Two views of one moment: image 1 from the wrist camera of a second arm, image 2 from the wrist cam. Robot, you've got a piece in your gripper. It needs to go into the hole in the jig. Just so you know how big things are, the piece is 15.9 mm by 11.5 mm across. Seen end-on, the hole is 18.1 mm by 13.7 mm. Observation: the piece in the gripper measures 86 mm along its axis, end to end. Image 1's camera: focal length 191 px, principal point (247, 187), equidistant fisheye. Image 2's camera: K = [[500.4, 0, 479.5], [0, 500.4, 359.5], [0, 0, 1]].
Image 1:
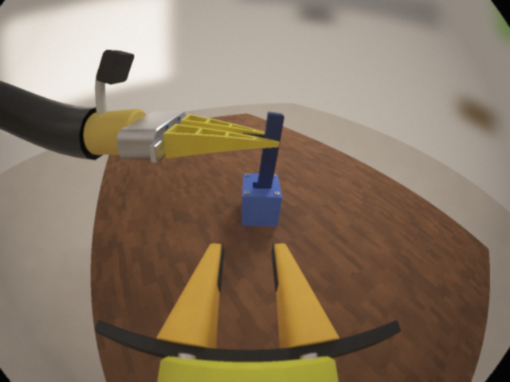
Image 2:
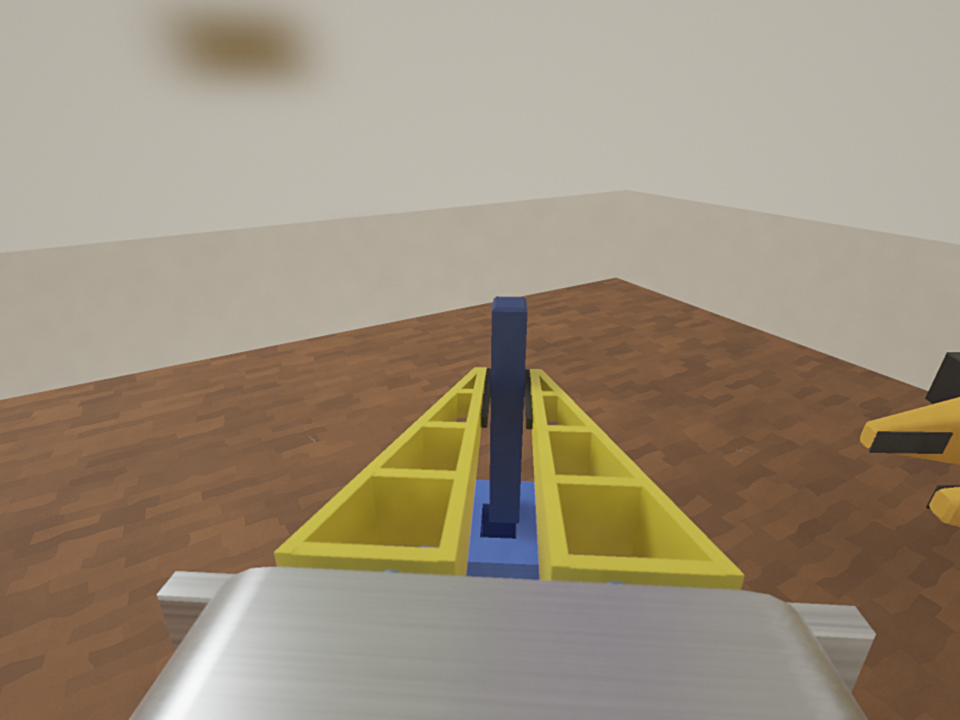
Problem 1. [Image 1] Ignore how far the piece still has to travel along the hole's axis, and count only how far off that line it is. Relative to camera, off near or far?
Near
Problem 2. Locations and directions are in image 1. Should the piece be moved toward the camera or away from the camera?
away from the camera
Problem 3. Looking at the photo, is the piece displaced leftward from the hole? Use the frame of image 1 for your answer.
No
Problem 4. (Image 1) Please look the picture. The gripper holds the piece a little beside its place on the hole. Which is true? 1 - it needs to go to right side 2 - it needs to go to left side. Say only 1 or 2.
2
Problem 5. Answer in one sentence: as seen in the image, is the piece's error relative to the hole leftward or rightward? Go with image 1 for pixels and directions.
Its error is rightward.
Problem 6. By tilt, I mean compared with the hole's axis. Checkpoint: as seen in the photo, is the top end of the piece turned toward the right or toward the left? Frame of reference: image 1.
right
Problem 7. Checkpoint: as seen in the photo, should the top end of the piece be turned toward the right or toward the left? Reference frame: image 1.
left
